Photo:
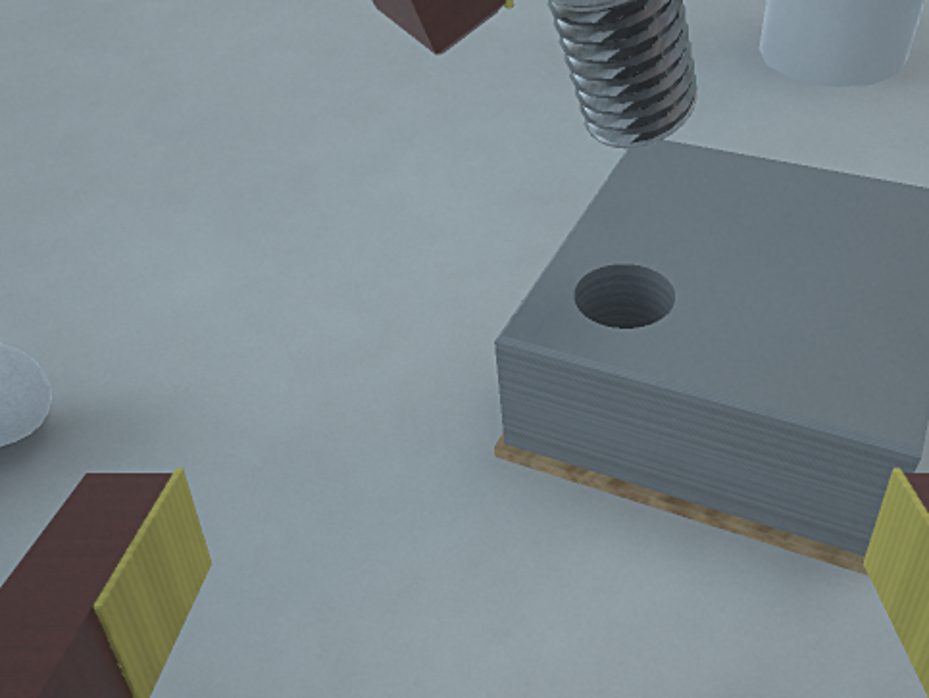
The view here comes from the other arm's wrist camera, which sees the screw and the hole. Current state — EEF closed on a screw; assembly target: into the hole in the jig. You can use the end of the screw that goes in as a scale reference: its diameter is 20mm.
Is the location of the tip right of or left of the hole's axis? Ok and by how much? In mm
Right, 0.9 mm
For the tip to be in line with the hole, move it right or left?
Left
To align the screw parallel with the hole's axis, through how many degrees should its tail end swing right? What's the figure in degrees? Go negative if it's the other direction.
14
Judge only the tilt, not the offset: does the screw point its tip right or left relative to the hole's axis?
Right
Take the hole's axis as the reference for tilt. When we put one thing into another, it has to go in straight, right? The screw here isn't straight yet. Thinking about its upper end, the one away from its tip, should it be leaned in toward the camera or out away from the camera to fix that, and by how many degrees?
Out away from the camera, 13 degrees.
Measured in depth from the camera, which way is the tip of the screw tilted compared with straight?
Away from the camera
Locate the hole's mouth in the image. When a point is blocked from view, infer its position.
(624, 295)
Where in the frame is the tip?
(641, 109)
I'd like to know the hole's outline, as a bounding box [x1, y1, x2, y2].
[573, 264, 675, 328]
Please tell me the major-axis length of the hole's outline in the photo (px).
101 px
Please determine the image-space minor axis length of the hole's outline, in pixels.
64 px
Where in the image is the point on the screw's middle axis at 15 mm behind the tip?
(623, 32)
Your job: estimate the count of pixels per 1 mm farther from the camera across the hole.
3.0
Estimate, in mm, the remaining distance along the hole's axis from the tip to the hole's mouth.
39.6 mm
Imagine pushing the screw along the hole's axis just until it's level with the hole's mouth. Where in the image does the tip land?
(629, 292)
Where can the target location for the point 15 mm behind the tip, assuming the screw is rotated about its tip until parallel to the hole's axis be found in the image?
(647, 17)
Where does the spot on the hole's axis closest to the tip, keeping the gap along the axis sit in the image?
(635, 111)
